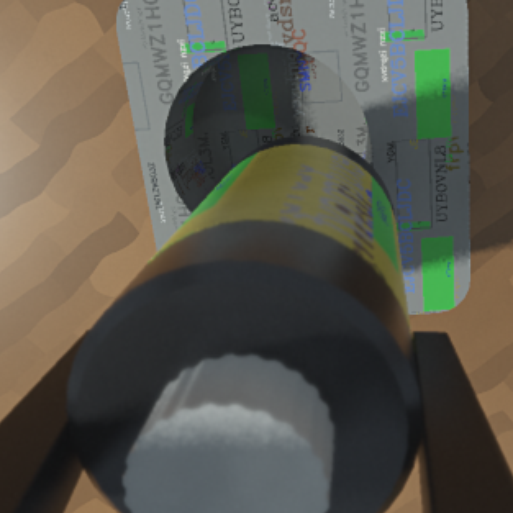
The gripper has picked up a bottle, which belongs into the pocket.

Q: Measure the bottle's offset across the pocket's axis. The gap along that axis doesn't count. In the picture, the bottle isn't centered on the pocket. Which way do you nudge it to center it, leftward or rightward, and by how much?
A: Leftward, 9.8 mm
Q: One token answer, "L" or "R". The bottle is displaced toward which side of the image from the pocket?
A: R
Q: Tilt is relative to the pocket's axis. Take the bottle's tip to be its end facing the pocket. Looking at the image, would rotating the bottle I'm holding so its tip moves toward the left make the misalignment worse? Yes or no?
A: No
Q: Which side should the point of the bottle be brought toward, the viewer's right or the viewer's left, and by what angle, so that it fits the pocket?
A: The viewer's left, 2°
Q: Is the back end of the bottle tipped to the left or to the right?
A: left
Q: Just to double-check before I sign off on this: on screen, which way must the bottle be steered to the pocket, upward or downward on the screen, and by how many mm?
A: Upward, 16.9 mm
